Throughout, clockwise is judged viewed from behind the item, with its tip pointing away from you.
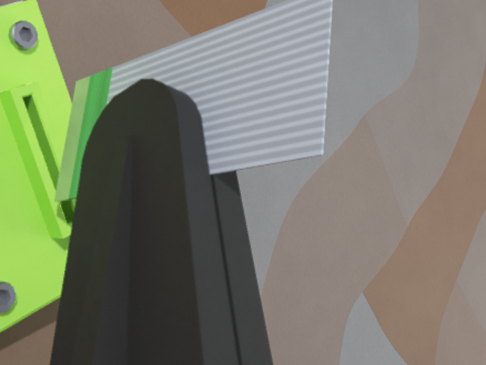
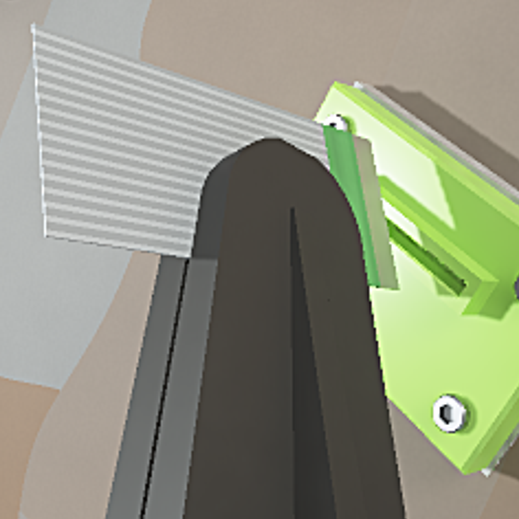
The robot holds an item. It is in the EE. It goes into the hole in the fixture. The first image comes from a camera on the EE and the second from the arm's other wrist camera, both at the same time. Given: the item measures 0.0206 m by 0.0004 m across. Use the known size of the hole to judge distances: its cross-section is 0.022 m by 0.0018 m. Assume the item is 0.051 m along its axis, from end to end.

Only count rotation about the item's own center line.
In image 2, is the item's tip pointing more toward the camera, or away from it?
Away

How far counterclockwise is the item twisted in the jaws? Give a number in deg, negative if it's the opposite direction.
+0.1
